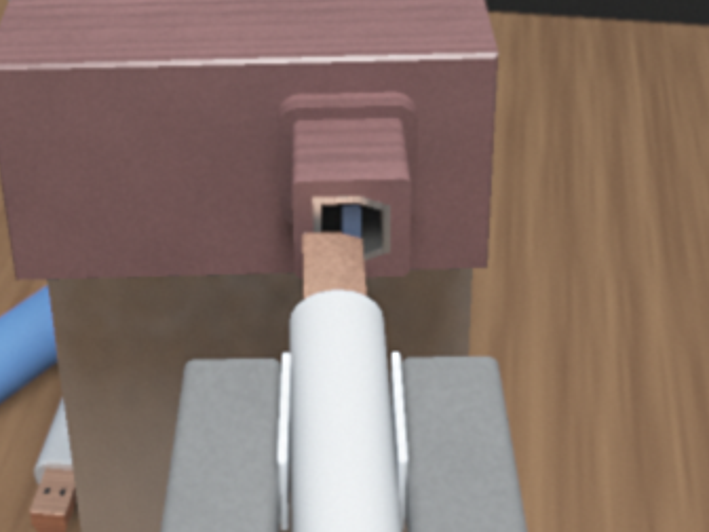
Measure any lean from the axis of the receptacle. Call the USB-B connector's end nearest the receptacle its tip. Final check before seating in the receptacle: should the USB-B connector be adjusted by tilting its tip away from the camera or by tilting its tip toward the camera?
It should be adjusted by tilting its tip 6.1° away from the camera.

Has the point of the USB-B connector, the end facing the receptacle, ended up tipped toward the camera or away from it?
Toward the camera

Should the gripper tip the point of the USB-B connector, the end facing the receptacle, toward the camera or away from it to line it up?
Away from it

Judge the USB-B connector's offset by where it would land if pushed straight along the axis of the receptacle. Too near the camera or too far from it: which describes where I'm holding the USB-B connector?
Too far from it.

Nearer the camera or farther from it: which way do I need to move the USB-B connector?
Nearer the camera.

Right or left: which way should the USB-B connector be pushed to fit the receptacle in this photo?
It should be pushed to the right.
